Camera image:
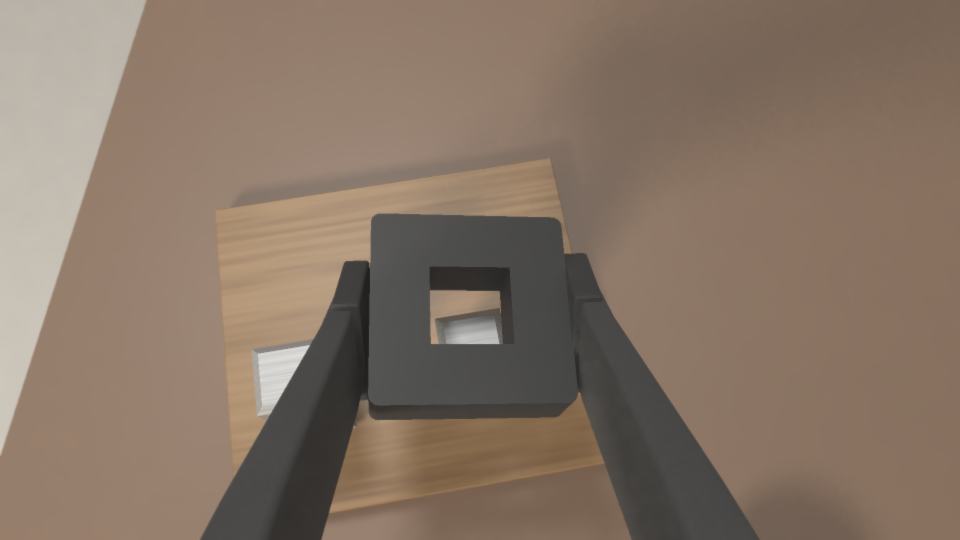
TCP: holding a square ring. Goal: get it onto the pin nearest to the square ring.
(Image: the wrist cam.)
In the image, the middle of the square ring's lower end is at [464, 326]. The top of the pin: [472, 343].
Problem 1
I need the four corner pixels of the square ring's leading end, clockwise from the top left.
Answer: [371, 240], [547, 243], [563, 417], [368, 420]
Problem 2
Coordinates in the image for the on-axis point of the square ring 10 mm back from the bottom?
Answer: [468, 311]
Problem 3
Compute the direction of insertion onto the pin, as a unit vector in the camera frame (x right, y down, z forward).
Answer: [-0.01, 0.31, 0.95]
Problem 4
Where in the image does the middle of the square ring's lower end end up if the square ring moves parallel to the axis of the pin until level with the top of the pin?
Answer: [464, 336]
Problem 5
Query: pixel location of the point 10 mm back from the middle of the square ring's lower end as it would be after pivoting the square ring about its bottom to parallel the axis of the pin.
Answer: [463, 315]
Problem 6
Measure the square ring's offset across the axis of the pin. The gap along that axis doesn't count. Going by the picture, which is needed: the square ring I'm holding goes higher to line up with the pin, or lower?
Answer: lower
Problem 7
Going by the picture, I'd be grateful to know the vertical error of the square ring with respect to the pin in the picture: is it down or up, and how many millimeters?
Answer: Up, 2 mm
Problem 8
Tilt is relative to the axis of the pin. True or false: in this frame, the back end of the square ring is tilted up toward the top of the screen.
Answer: True
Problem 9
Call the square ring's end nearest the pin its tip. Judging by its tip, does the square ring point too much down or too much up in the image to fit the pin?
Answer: down
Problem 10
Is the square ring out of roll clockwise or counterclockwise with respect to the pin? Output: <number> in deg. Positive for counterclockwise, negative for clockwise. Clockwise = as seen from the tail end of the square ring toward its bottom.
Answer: -8
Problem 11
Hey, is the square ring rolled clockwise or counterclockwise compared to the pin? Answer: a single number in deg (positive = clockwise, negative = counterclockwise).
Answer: 8
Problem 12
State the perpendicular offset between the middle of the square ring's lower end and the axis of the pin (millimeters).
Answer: 3
